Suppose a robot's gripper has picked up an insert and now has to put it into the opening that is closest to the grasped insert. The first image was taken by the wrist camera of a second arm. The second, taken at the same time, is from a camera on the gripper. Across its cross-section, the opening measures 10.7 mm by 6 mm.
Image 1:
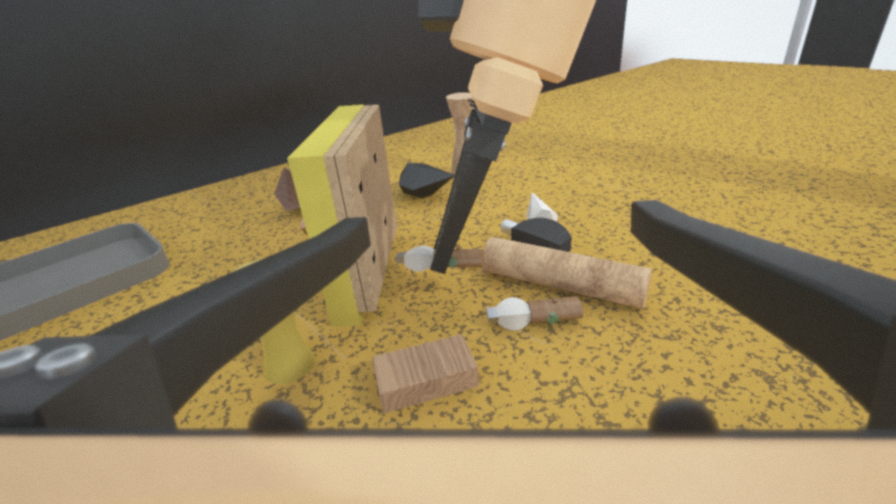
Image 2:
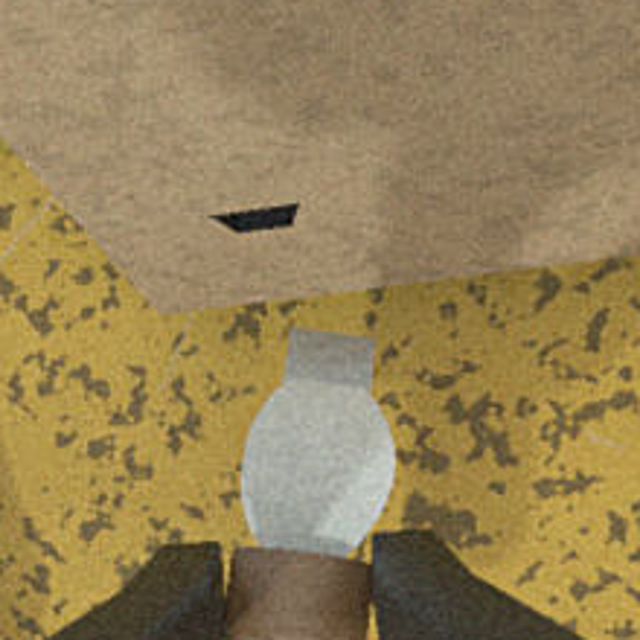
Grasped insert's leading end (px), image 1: (397, 258)
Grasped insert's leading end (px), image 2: (330, 339)
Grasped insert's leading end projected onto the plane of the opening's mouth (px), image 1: (377, 259)
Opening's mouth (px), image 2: (259, 220)
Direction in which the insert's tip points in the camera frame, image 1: [-0.98, 0.01, 0.19]
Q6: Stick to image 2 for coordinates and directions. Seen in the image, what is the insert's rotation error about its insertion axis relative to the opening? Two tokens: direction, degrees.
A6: clockwise 14.3
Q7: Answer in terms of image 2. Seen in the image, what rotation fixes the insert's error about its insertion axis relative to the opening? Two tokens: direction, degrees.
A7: anticlockwise 14.3
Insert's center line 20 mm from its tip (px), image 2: (310, 505)
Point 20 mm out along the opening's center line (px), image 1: (404, 256)
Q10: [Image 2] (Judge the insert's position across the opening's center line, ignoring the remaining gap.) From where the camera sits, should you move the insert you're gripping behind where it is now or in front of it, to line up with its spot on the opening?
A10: In front
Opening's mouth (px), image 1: (374, 258)
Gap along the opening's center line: 13.6 mm
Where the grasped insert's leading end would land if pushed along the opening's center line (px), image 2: (326, 229)
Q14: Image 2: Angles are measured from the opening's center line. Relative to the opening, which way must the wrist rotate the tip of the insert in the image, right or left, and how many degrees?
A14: Left, 9.2 degrees
